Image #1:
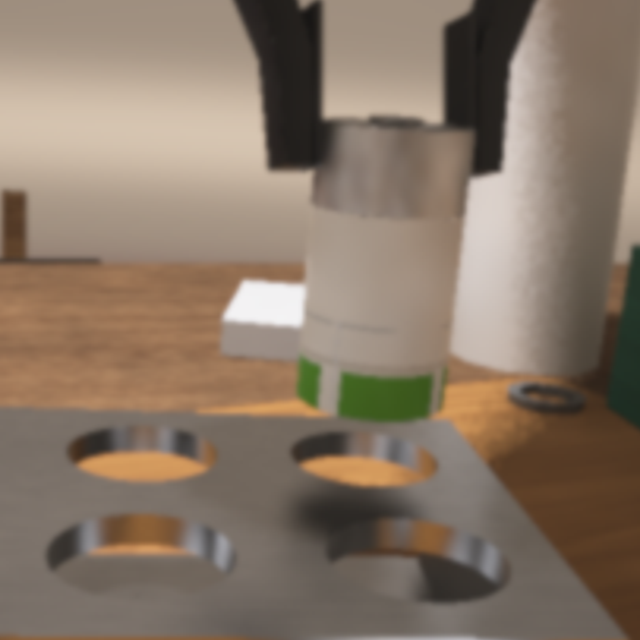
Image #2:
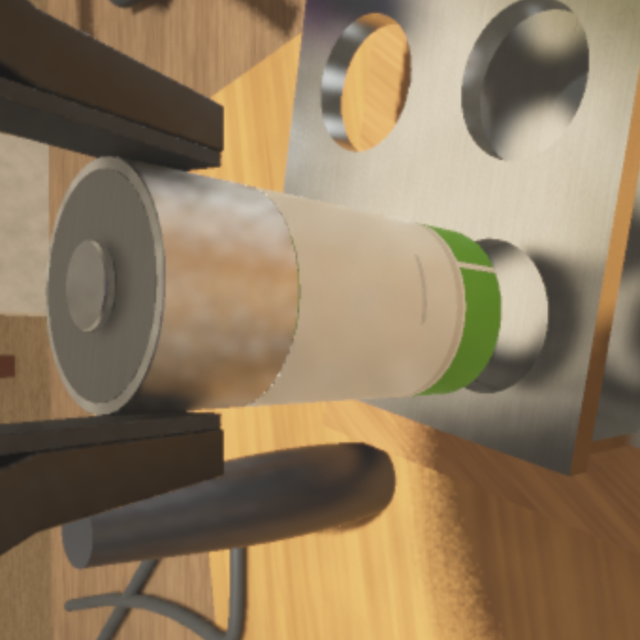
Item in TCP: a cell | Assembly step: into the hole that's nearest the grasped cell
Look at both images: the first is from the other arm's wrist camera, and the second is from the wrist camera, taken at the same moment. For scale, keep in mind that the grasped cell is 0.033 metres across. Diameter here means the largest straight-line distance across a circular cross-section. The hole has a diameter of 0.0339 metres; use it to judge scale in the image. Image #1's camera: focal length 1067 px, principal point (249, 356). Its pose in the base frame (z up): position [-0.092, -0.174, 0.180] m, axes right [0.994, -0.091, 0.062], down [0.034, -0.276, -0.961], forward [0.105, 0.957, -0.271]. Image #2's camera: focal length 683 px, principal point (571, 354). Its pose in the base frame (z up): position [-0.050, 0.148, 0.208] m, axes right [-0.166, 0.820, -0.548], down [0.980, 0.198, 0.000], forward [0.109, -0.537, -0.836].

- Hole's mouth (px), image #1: (364, 457)
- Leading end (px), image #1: (369, 399)
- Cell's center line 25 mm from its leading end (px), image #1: (379, 290)
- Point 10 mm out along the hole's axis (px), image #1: (368, 415)
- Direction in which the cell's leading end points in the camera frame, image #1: [-0.06, 0.96, 0.27]
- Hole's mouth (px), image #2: (484, 316)
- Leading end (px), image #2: (439, 312)
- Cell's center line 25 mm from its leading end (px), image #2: (335, 304)
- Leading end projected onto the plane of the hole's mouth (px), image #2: (484, 315)
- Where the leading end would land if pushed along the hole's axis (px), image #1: (363, 457)
